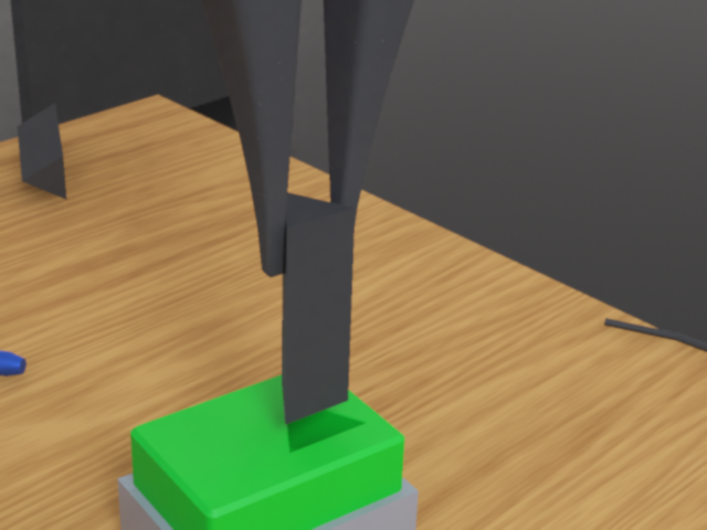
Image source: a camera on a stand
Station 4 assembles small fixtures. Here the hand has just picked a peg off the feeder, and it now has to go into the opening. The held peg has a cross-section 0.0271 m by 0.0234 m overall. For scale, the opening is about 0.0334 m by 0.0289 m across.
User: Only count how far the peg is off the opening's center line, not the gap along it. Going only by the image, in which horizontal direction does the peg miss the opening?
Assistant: Leftward

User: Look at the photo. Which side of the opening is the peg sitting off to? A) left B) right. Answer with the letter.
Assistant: A

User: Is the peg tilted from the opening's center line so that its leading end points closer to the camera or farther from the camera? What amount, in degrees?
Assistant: 0°

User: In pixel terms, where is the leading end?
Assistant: [305, 401]

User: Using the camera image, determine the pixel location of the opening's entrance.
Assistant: [313, 423]

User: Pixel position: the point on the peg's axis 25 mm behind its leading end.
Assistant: [306, 343]

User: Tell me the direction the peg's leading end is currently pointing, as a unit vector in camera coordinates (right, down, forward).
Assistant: [-0.03, 0.87, 0.49]

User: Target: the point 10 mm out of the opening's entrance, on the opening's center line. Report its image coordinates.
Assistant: [314, 400]

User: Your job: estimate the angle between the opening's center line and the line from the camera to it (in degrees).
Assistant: 54

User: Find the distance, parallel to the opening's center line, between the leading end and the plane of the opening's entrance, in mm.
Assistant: 8 mm

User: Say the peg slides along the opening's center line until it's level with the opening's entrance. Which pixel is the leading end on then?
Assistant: [304, 420]
